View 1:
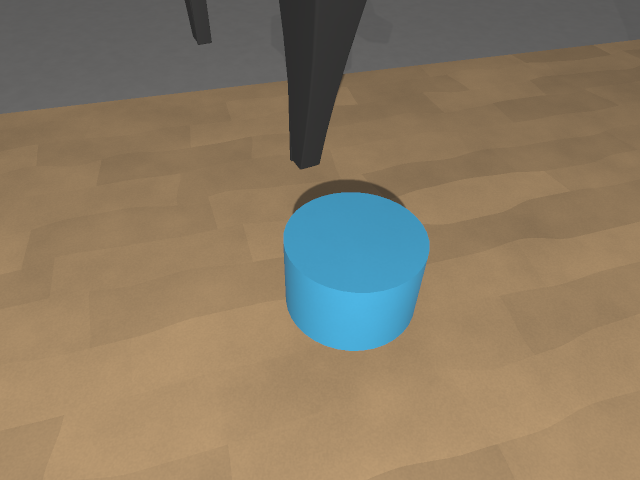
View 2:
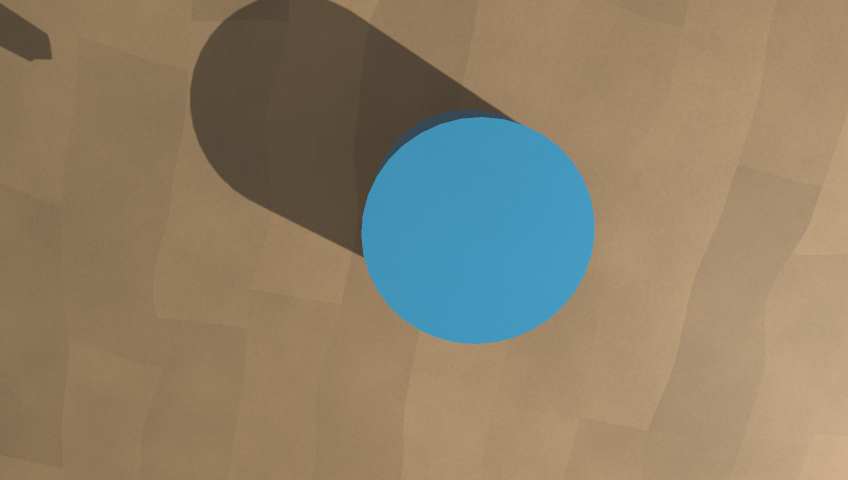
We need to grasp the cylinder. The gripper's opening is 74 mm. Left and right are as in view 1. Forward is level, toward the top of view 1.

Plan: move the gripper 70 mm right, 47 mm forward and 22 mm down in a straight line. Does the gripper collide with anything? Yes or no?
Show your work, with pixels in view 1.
Path of the gripper's tip: (243, 90) to (443, 92)
Height above the table: 86 mm to 65 mm
Nothing is in the way.
Answer: No
